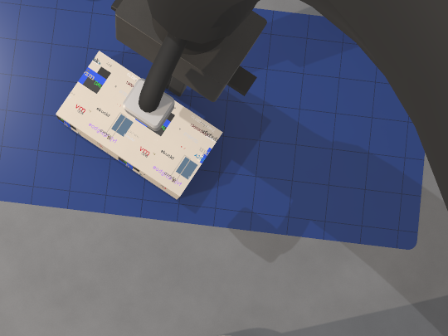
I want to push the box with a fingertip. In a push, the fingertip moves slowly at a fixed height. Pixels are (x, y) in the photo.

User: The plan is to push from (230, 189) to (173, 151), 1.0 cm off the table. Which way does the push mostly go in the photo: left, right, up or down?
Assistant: left

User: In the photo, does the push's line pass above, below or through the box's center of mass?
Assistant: Through it

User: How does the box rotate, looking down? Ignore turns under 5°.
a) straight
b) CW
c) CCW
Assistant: a
